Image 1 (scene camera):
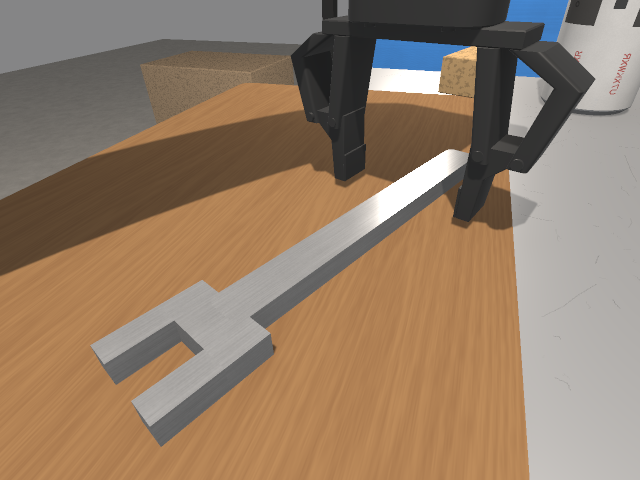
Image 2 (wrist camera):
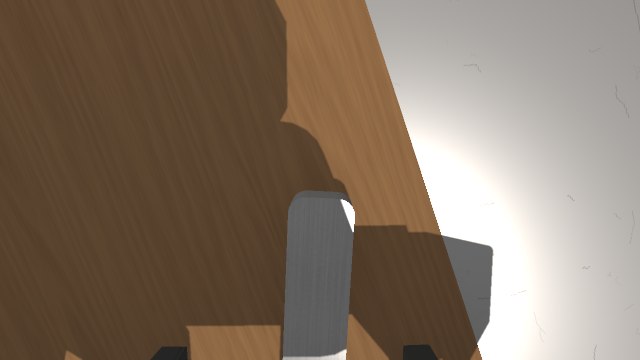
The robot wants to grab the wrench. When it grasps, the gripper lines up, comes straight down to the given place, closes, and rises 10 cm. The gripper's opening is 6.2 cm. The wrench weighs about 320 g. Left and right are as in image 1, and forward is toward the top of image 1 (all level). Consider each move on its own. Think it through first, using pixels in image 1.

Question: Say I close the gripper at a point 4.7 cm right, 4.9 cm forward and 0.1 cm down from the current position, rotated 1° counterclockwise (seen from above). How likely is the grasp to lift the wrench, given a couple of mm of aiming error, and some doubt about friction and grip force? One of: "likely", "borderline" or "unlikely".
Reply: Open fingertips: [420, 143] and [517, 165]
Their height above the table: 0.4 cm
Way in: clear.
Between the pads: nothing. They close 0.4 cm to the side of it.
Answer: unlikely

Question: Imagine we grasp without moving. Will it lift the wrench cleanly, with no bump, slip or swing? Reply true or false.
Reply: Open fingertips: [355, 175] and [461, 208]
Their height above the table: 0.5 cm
Way in: clear.
The fingers overlap it by 0.5 cm from their tips.
Width at the pads: 1.7 cm
Once gripped, the pads press on it head-on.
Weight: about 320 g
Center of mass: [338, 244], 6.0 cm horizontally from the middle of where it's gripped
The pads can hold that.
Answer: true
